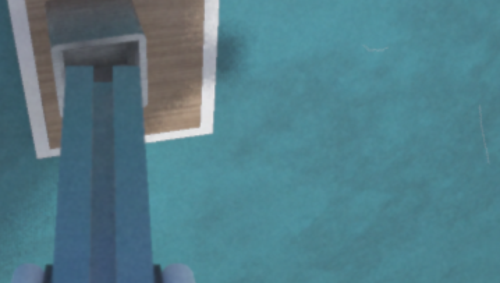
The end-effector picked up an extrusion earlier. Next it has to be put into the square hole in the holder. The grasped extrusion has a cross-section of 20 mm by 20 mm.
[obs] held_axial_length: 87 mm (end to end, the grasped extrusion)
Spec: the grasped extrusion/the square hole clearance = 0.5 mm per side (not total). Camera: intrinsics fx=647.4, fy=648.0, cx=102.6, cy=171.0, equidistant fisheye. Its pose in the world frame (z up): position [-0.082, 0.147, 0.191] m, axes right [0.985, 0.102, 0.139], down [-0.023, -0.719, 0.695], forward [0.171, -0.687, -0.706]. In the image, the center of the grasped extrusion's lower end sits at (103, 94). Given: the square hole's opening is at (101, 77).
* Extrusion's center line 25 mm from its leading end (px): (103, 158)
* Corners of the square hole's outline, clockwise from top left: (62, 53), (135, 43), (137, 100), (70, 110)
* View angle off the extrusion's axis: 40°
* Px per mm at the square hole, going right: 3.4
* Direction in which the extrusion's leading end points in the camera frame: [0.00, -0.73, 0.68]
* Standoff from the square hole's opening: 13 mm
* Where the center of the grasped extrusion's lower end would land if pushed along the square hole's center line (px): (97, 68)
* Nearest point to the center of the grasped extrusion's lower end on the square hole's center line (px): (107, 103)

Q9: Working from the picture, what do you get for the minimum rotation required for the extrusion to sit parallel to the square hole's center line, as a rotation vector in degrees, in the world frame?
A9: [-3, 8, 0]

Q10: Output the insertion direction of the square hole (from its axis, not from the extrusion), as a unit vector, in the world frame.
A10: [0.00, 0.00, -1.00]

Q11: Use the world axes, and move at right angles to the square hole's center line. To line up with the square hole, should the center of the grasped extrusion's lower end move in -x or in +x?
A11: +x

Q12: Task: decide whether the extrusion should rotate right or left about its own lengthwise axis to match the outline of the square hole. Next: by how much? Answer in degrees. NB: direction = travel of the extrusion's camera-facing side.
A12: 4° left

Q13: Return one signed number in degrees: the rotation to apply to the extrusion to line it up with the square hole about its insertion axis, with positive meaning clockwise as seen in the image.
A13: -4

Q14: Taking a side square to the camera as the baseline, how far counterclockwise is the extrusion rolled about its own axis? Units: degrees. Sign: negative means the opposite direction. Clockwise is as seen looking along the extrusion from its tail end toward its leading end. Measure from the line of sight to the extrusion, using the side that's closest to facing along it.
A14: 0

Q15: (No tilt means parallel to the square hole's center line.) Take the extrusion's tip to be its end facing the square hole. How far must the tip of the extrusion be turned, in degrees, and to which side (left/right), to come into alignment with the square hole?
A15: 8 degrees, left

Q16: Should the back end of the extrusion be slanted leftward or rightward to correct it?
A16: It should be slanted rightward.

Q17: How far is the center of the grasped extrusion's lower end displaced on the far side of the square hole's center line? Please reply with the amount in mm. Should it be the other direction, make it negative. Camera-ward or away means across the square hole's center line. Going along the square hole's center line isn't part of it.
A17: -4
